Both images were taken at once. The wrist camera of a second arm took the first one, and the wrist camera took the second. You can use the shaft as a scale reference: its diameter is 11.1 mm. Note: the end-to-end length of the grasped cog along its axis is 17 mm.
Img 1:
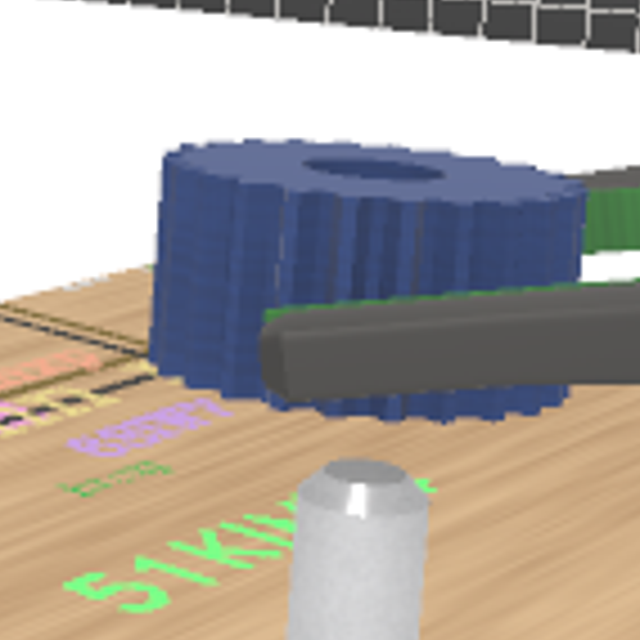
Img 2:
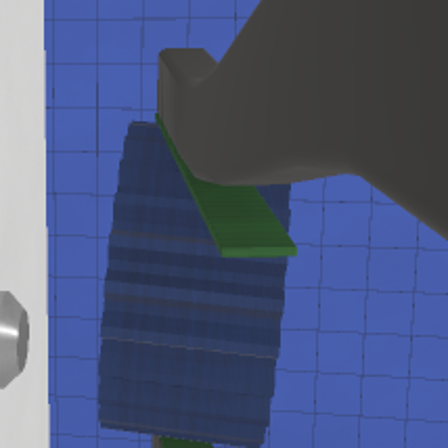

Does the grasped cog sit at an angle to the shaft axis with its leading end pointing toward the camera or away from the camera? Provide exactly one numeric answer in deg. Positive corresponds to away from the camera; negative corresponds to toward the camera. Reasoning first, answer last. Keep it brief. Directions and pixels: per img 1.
If it were straight, the grasped cog would be seen about 74° from end-on
It's seen about 78° from end-on
Its tail end leans 78 - 74 = 4° away from the camera, so its leading end points toward the camera
Final answer: -4

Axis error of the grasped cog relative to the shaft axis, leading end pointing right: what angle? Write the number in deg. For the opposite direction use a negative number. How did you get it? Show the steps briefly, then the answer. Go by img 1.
Leading end at x=357, y=374
10 mm back along its center line: x=367, y=251
If it were straight, that would be at x=367, y=253
The difference has a component of 0.3 px right
At about 12.65 px/mm, that's 0.3 / 12.65 = 0.0 mm
Its tail end leans asin(0.0 / 10) = 0° that way
Final answer: 0

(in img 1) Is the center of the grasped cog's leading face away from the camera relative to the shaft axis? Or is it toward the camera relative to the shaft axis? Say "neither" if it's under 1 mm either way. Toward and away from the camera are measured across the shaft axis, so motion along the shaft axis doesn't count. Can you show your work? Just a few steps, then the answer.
Img 1: leading end at x=357, y=374, shaft at x=365, y=471
Img 2: leading end at x=117, y=272, shaft at x=23, y=340
Let g be the gap along the axis, d the offset away from img 1's camera, and s the offset to the right in img 1
s ≈ -1.2 mm
In img 1 it looks 7.7 mm out along the axis: 0.95 g + 0.3 d = 7.7
In img 2 it looks -8.0 mm across the axis (down is positive): 0.88 d + 0.48 s = -8.0
Solving: g = 10.8 mm, d = -8.4 mm
Final answer: Toward

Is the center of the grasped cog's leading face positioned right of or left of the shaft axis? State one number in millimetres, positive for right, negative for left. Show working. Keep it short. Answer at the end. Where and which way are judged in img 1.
Leading end at x=357, y=374, shaft at x=365, y=471
Gap along the axis ≈ 10.8 mm
Pushed straight on, it lands at x=347, y=502
Its miss has a component of 15.0 px left
Scale that way ≈ 12.26 px/mm
Offset = 15.0 / 12.26 = 1.2 mm
Final answer: -1.2
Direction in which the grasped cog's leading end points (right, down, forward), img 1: [-0.07, 0.99, 0.10]
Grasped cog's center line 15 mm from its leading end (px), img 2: x=256, y=287
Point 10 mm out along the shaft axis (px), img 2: x=110, y=345
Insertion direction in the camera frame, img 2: [-0.98, -0.02, 0.19]
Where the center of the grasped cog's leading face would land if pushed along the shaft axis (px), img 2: x=22, y=268
